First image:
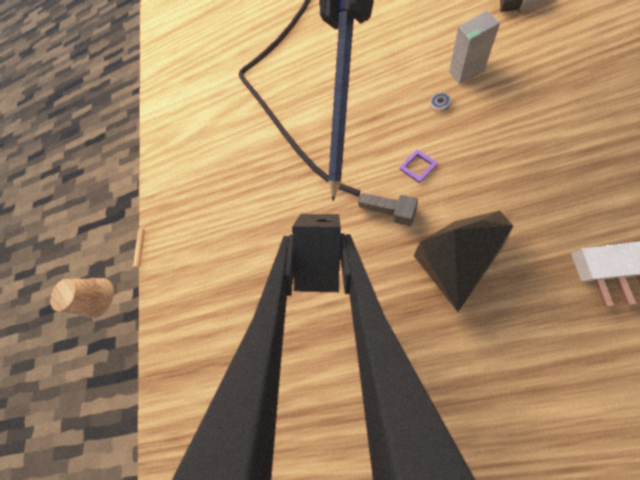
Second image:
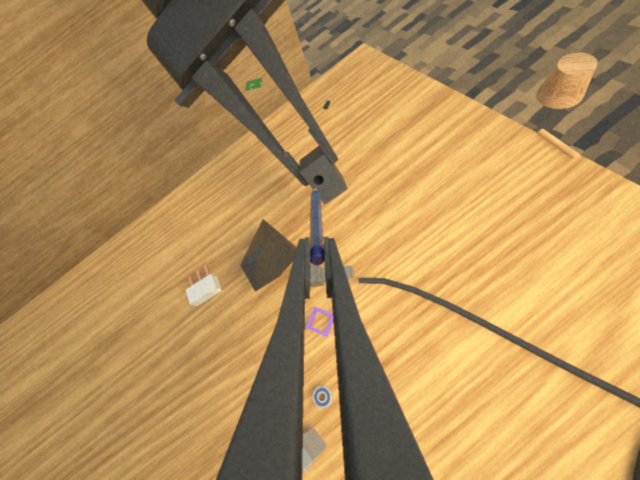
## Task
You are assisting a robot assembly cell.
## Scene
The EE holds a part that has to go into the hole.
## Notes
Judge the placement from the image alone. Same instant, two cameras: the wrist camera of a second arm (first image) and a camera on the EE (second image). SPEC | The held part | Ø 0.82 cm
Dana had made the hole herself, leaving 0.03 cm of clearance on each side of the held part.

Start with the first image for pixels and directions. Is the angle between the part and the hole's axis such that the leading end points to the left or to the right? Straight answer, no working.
left
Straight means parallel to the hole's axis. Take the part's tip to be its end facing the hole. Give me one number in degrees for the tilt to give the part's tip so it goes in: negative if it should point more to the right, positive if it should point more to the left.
-3.1°
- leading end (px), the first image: (333, 201)
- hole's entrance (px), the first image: (324, 220)
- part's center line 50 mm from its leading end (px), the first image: (340, 101)
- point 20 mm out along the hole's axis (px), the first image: (324, 184)
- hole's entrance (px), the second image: (318, 180)
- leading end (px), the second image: (315, 188)
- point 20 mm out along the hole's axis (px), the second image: (320, 189)
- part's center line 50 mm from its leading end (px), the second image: (316, 218)
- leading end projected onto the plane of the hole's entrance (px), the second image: (314, 184)
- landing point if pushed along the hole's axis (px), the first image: (332, 220)
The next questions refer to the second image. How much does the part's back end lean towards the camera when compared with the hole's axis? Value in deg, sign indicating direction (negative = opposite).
-1.9
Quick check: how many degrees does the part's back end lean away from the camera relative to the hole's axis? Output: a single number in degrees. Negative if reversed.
1.9
